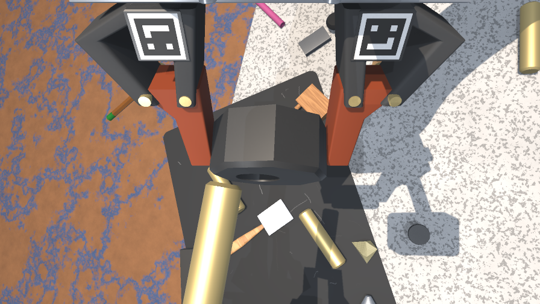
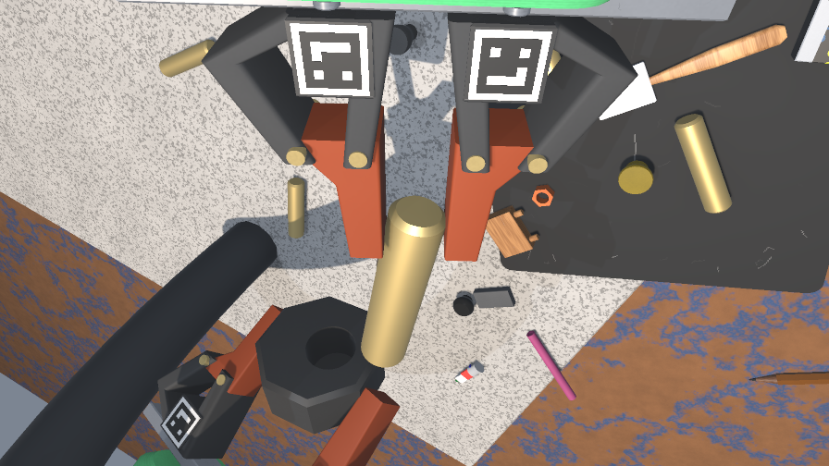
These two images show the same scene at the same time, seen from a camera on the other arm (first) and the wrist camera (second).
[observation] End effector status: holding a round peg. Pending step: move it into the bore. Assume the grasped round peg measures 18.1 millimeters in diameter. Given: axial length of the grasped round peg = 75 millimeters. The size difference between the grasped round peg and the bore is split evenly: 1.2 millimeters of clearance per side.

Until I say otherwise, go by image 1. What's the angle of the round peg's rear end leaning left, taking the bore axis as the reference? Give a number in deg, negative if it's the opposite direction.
6.2
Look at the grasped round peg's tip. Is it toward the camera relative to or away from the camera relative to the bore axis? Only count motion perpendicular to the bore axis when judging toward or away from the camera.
Away
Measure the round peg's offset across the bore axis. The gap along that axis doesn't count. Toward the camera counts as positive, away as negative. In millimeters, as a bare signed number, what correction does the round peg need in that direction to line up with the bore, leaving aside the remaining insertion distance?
14.7
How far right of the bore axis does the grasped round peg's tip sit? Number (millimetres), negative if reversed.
-15.5
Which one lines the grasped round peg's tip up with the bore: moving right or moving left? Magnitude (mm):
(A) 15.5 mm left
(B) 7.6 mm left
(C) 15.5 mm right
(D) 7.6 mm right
C
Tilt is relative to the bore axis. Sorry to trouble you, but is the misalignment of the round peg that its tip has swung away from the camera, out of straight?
No
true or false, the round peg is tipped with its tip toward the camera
true
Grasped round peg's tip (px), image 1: (224, 183)
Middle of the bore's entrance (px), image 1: (257, 177)
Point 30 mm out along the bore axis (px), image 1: (254, 246)
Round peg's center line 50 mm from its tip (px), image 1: (205, 287)
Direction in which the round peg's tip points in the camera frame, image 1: [0.16, -0.98, 0.13]
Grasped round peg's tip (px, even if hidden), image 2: (382, 350)
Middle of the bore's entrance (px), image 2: (330, 347)
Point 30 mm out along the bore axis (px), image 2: (323, 300)
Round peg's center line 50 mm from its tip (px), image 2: (404, 267)
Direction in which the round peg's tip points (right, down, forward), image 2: [-0.19, 0.71, 0.68]
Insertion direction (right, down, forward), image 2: [-0.02, 0.72, 0.69]
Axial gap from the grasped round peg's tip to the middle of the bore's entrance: 1.3 mm
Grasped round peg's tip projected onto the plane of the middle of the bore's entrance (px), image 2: (382, 351)
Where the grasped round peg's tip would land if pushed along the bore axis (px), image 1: (224, 180)
